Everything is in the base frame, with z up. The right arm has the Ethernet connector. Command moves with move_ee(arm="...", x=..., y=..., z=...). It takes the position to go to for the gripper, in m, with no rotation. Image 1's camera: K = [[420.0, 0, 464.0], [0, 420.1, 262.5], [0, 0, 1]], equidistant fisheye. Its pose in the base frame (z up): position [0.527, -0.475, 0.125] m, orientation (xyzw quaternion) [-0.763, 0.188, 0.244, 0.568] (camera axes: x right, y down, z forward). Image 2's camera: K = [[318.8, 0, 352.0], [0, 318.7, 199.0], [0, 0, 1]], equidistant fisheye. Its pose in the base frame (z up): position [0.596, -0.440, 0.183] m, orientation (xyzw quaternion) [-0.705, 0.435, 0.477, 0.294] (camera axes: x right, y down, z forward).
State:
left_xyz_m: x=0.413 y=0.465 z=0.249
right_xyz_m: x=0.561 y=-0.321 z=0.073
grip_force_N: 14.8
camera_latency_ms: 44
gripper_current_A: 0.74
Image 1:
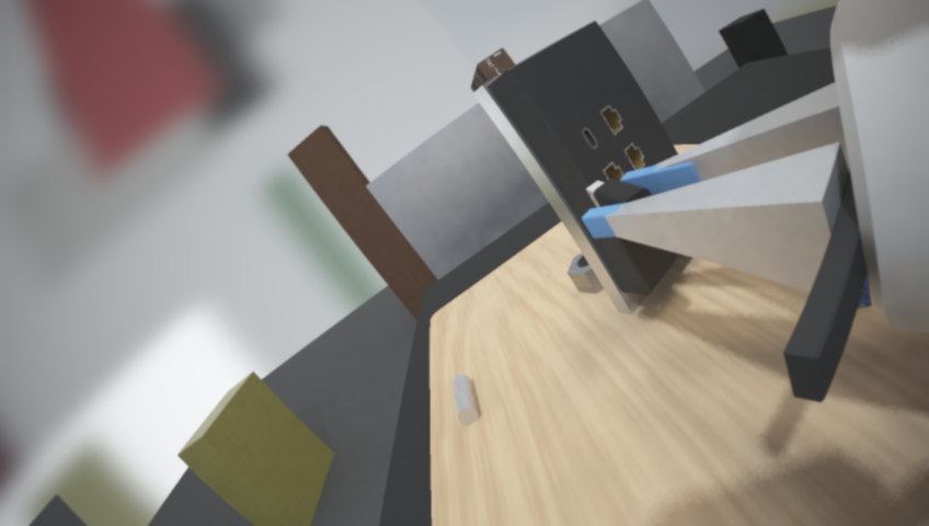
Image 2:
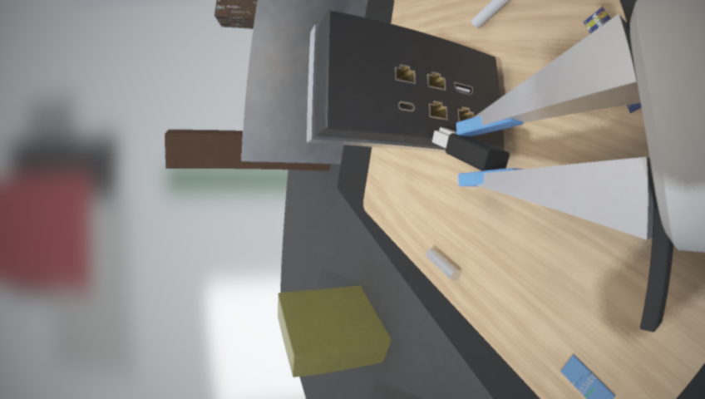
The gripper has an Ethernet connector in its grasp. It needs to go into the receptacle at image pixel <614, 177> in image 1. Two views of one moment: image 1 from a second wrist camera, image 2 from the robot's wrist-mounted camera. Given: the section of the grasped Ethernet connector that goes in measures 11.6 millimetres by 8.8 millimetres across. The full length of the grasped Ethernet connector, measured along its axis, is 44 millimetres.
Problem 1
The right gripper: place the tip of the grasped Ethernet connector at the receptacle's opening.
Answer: move_ee(arm="right", x=0.574, y=-0.313, z=0.073)
